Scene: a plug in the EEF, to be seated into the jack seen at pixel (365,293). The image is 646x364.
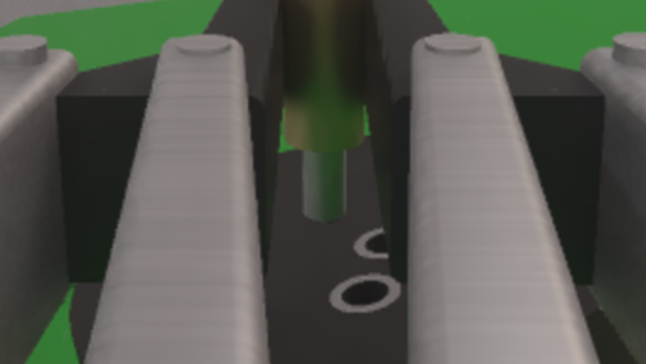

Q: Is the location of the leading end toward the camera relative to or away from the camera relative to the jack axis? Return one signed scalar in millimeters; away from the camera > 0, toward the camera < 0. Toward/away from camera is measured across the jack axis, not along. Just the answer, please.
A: 3.6
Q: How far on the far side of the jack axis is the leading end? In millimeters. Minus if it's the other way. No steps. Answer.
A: 3.6
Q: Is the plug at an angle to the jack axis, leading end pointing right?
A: No
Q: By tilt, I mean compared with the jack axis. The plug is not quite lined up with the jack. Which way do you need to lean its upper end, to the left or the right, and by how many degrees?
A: To the left, 10.3°
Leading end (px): (324, 217)
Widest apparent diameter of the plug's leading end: 30 px
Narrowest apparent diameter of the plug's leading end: 14 px
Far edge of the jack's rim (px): (362, 281)
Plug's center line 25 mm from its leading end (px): (323, 29)
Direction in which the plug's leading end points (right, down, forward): [0.01, 0.97, 0.24]
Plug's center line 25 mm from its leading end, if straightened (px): (287, 31)
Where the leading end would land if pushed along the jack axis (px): (337, 284)
